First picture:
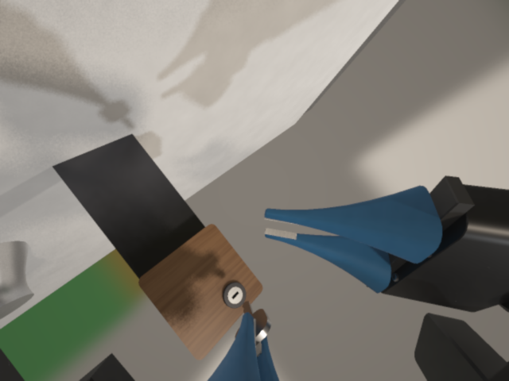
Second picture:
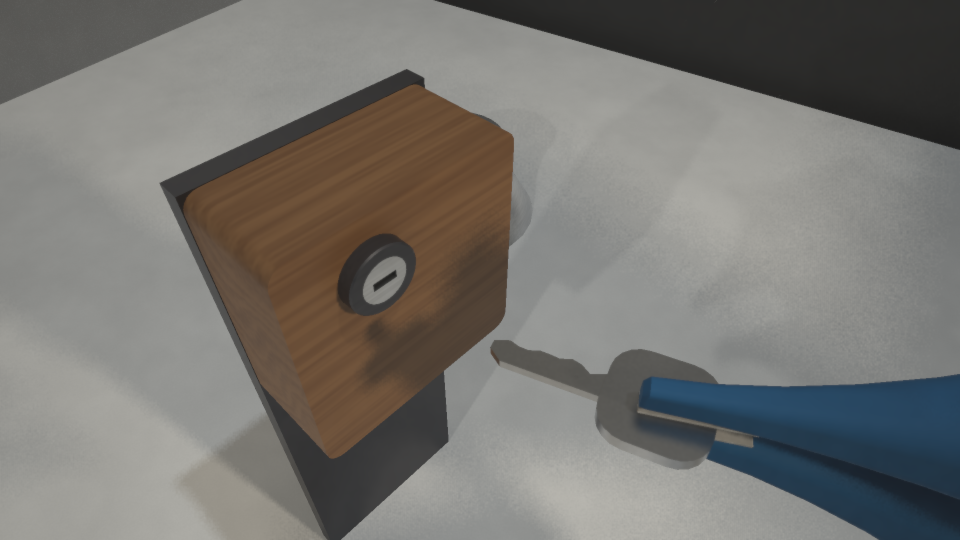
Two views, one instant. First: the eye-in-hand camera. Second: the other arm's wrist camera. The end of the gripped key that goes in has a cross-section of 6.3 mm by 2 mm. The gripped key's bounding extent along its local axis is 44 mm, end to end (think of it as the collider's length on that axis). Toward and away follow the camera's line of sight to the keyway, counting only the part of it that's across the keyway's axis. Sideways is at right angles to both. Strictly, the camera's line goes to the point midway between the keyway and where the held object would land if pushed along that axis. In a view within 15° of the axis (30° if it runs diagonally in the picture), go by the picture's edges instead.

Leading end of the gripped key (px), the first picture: (245, 303)
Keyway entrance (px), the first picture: (235, 295)
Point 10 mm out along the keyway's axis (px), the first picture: (239, 296)
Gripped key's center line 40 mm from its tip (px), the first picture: (254, 337)
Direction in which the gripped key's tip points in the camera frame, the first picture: [-0.16, 0.11, 0.98]
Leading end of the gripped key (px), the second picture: (492, 346)
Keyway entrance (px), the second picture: (385, 280)
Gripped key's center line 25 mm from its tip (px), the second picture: (613, 389)
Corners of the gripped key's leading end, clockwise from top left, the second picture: (494, 340), (494, 346), (490, 353), (490, 347)
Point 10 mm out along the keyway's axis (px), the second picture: (415, 304)
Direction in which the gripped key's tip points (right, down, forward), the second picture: [-0.91, -0.28, 0.32]
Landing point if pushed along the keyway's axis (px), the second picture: (395, 273)
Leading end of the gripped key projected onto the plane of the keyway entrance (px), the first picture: (232, 298)

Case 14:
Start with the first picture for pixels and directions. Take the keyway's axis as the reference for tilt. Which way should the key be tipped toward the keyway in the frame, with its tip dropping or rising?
dropping

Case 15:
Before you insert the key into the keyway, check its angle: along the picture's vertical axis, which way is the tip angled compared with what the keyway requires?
Up

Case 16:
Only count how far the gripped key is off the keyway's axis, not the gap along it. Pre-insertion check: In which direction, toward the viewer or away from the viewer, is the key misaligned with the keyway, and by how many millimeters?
Toward the viewer, 1 mm

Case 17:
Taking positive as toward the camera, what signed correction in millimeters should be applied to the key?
-1 mm

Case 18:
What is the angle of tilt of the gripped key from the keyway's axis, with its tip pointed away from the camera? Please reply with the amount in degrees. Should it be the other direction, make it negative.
7

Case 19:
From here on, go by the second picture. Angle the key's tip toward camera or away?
away

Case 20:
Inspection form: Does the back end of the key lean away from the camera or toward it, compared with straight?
The back end leans 8° away from the camera.
